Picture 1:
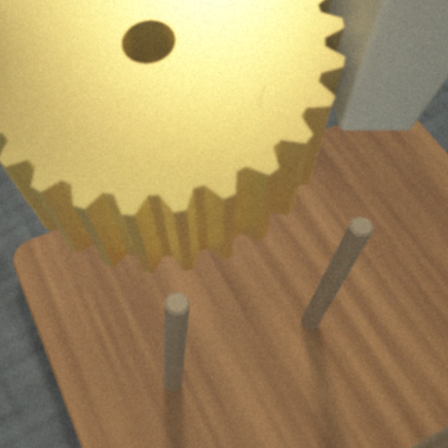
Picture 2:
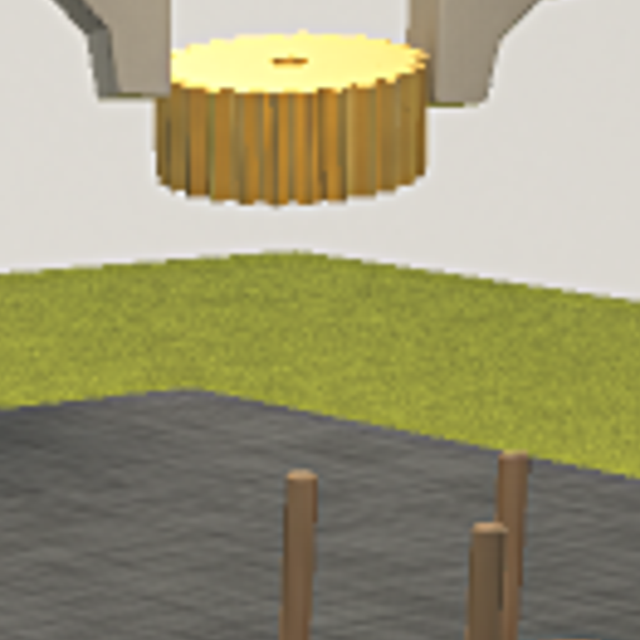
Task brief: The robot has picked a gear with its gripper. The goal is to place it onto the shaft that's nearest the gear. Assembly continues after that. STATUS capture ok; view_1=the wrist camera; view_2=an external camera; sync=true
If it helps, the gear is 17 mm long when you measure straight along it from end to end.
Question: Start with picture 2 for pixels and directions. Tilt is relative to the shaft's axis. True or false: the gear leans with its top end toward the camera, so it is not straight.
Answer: True
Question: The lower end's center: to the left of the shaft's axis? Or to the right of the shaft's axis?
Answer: left
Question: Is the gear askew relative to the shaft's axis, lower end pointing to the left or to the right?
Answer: right
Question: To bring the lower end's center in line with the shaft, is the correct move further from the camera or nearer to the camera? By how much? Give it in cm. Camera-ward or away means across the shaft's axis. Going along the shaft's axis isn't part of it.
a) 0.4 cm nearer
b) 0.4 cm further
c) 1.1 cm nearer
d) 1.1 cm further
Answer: a
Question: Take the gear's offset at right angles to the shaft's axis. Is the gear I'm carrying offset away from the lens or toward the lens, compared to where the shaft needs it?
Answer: It's offset away from the lens.
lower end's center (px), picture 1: [162, 127]
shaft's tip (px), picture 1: [177, 302]
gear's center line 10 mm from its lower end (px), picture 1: [155, 81]
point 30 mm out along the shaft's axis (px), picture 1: [181, 220]
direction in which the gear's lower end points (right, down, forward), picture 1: [0.10, 0.37, 0.93]
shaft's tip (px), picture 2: [302, 474]
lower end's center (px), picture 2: [290, 171]
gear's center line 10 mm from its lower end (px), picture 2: [290, 106]
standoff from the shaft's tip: 4.6 cm
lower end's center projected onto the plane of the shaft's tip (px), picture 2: [277, 468]
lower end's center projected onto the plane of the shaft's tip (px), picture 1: [162, 282]
